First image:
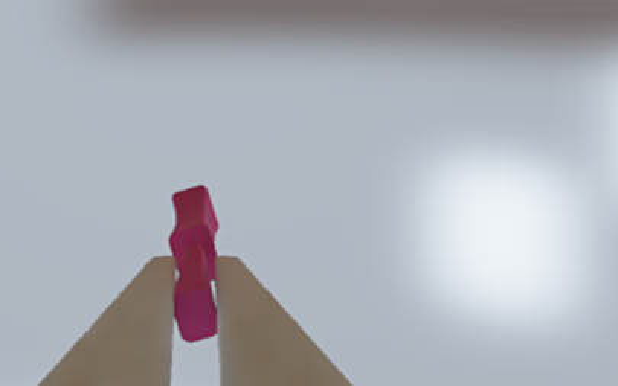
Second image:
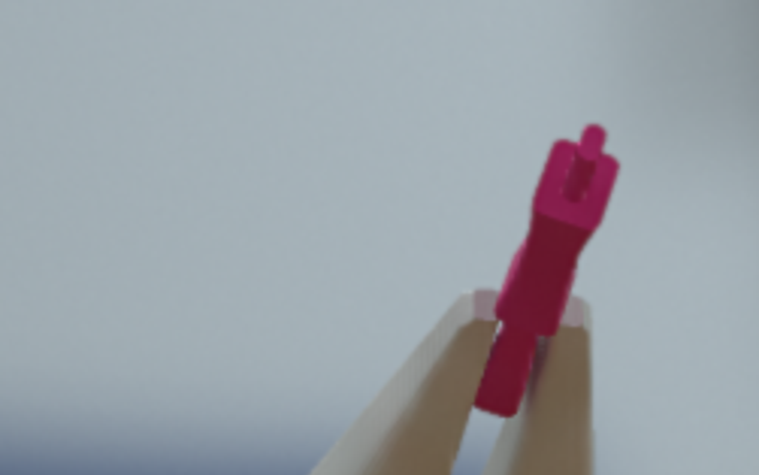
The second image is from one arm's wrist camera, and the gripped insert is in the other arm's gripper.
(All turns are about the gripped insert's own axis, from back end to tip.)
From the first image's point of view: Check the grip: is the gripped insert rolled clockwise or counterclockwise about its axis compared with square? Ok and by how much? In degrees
counterclockwise, 17 degrees
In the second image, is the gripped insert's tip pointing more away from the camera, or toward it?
toward
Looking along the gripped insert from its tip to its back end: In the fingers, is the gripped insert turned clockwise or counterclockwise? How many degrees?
clockwise, 17 degrees
